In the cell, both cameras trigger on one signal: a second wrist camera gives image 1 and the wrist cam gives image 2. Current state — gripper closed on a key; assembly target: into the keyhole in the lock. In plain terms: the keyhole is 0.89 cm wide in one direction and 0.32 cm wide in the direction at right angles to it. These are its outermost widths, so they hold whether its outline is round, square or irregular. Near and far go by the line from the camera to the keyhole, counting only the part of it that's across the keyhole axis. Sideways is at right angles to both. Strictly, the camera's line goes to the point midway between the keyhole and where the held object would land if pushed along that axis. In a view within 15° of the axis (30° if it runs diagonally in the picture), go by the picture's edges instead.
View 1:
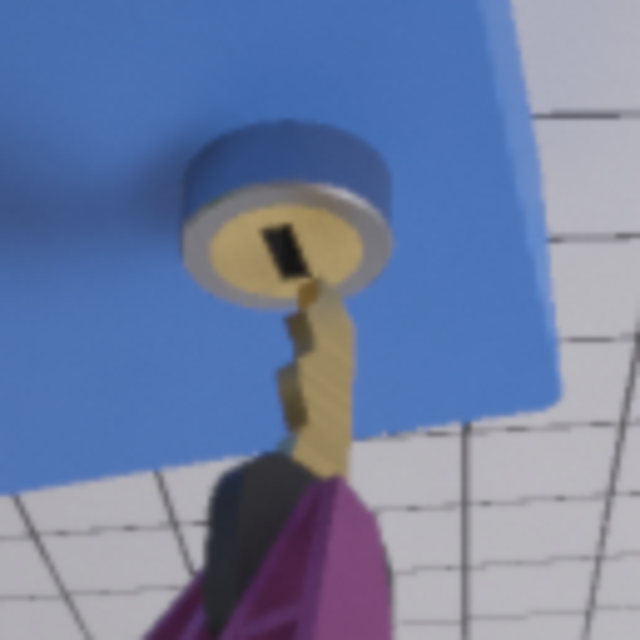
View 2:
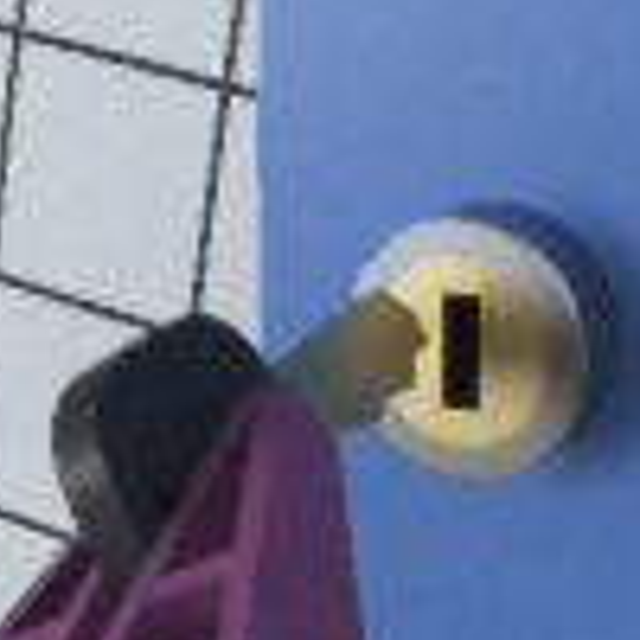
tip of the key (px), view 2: (408, 333)
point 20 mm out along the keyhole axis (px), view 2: (332, 419)
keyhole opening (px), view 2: (459, 351)
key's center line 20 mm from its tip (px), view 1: (307, 469)
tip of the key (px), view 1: (318, 288)
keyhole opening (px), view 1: (286, 252)
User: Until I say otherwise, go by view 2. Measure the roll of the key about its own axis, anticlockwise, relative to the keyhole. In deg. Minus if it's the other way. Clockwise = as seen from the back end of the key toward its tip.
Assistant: 26
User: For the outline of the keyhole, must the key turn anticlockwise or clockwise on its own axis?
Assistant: clockwise
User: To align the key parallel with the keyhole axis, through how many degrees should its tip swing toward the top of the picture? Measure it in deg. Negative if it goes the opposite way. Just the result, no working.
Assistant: -6
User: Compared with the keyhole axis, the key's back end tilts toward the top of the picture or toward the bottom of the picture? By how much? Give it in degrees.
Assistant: down, 6°
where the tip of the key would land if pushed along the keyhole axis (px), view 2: (428, 323)
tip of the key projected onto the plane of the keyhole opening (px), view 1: (317, 259)
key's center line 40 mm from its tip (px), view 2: (134, 547)
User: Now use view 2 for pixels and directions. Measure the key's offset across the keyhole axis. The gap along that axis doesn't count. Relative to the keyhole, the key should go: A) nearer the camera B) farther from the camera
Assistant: A
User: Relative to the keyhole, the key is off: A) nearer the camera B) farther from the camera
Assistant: B
